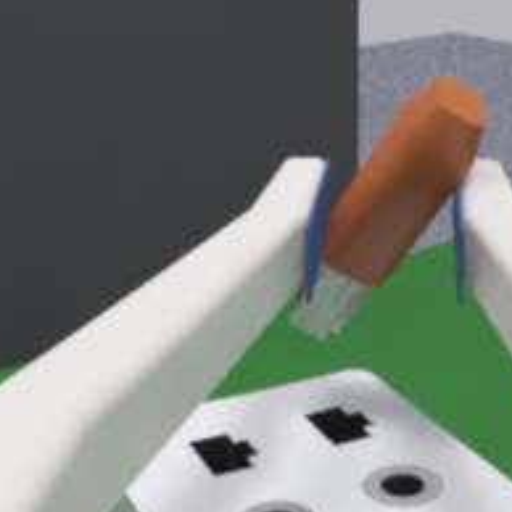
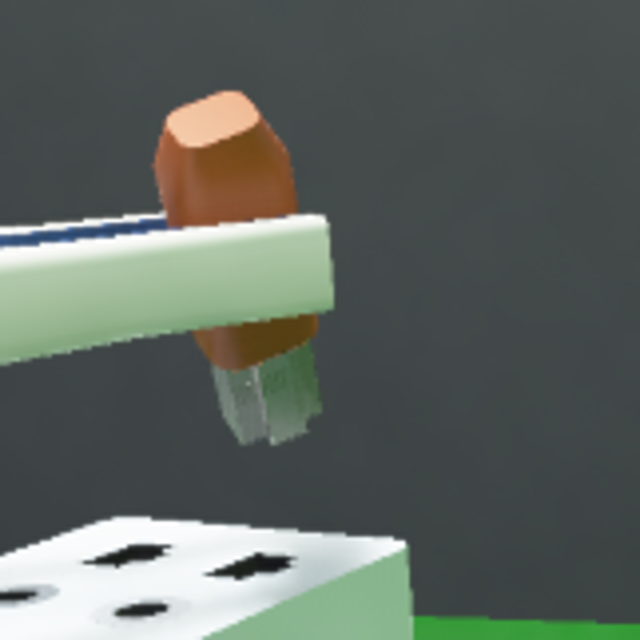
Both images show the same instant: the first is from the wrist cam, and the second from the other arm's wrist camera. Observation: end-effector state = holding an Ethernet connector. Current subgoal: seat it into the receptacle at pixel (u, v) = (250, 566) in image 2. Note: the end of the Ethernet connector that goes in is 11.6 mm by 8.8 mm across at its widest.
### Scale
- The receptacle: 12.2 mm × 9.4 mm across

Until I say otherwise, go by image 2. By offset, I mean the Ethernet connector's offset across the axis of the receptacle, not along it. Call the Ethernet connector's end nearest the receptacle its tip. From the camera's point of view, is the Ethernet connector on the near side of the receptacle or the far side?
The far side.
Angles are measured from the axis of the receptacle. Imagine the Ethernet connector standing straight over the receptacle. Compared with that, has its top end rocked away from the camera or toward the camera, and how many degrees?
Toward the camera, 34 degrees.
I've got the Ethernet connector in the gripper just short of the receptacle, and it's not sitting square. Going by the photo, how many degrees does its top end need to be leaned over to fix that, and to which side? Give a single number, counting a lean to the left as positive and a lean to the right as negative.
-5°
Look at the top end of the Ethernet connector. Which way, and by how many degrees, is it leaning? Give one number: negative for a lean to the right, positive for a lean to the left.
+5°
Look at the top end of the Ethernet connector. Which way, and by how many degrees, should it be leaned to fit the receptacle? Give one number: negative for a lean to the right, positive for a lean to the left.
-5°
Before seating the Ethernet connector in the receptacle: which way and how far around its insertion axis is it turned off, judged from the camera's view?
clockwise 32°
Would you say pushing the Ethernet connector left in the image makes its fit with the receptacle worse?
No
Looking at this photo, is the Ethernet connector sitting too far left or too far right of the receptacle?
It's sitting too far right.
